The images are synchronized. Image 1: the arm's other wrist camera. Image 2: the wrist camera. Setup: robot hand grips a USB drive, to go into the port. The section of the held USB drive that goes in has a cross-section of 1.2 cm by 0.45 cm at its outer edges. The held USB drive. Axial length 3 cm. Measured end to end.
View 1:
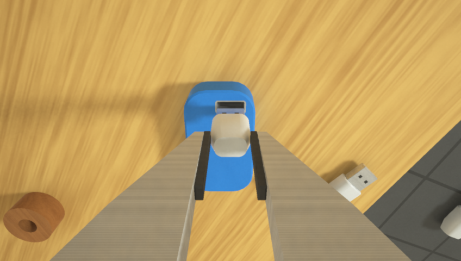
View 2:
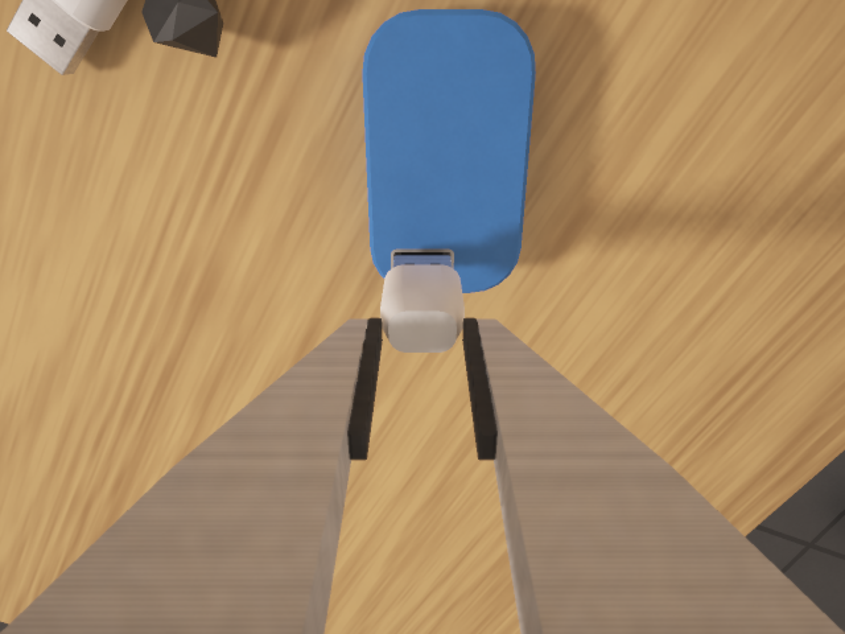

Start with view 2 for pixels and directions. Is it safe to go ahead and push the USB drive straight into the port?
No. Shift the USB drive 1 mm to the far side. Then slide it straight in.
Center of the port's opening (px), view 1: (230, 107)
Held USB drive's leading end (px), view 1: (230, 113)
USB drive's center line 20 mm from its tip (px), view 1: (230, 133)
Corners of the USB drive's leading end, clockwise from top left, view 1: (216, 108), (244, 108), (243, 117), (217, 117)
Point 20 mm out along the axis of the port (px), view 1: (230, 126)
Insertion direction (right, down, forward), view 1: [0.00, -0.45, 0.89]
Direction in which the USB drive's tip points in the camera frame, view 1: [0.00, -0.45, 0.89]
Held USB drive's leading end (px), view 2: (422, 265)
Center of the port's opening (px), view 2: (422, 262)
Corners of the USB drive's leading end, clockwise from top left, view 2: (394, 255), (450, 255), (450, 275), (394, 275)
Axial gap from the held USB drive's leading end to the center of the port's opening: 4 mm
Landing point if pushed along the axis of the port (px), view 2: (422, 258)
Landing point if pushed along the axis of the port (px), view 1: (230, 109)
